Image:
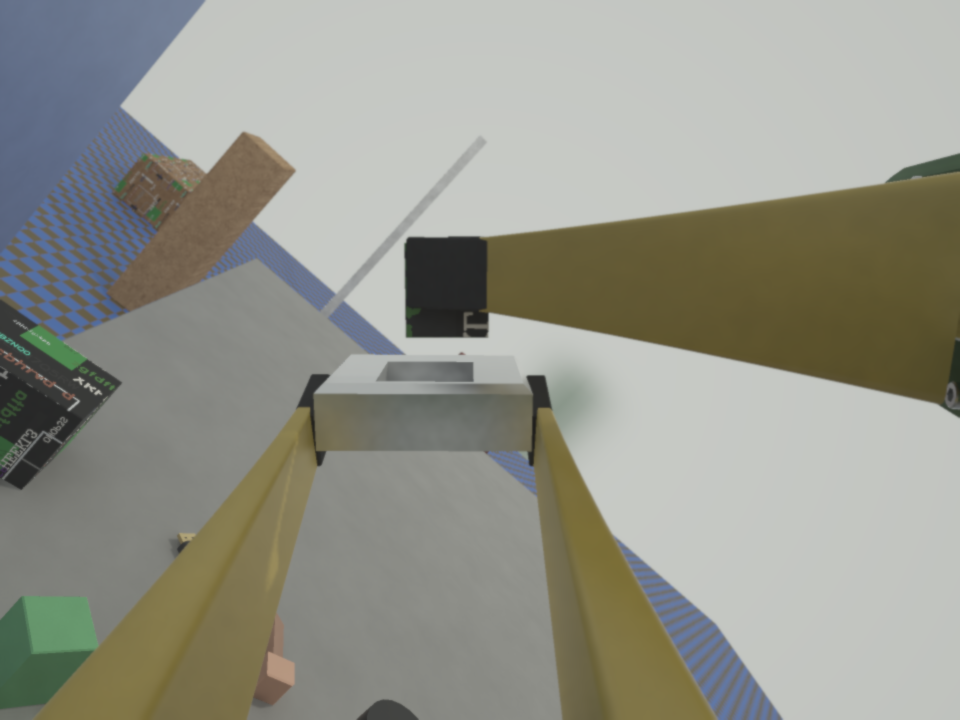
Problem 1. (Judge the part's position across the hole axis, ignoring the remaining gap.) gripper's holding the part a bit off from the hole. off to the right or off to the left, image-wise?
to the right

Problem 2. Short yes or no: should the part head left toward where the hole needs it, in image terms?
Yes

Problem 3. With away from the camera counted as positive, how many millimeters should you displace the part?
2 mm

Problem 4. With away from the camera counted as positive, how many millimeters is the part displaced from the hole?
-2 mm

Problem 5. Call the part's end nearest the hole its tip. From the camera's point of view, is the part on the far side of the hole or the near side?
The near side
